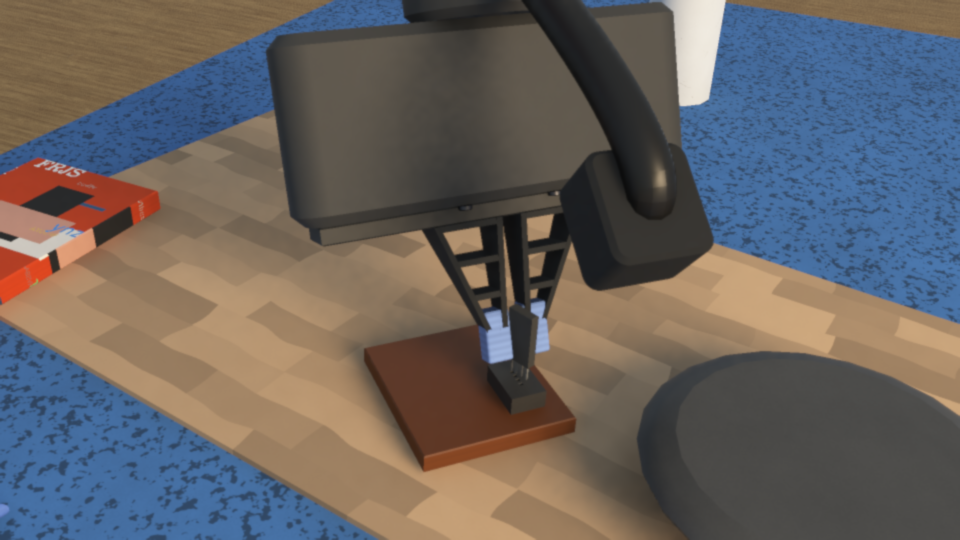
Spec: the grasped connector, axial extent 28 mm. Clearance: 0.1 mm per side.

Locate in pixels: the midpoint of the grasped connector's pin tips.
[518, 374]
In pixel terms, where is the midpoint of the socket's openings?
[516, 377]
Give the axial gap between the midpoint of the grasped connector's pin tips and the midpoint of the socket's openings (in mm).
0.2 mm
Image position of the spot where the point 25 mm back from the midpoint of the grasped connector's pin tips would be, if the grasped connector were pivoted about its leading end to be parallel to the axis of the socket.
[523, 318]
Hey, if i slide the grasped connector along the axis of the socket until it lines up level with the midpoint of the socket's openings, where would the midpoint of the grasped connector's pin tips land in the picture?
[518, 374]
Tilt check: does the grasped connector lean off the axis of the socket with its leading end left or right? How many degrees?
0°
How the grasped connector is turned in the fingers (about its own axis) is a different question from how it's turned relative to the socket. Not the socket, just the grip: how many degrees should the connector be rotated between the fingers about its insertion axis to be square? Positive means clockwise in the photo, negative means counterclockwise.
21°
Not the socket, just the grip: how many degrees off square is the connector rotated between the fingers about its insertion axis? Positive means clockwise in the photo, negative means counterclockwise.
-21°
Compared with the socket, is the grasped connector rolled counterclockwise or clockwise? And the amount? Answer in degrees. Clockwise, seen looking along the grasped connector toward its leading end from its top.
counterclockwise, 21°
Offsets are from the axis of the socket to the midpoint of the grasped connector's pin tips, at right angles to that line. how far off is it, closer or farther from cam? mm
farther, 2.1 mm
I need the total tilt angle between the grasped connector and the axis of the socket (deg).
0°
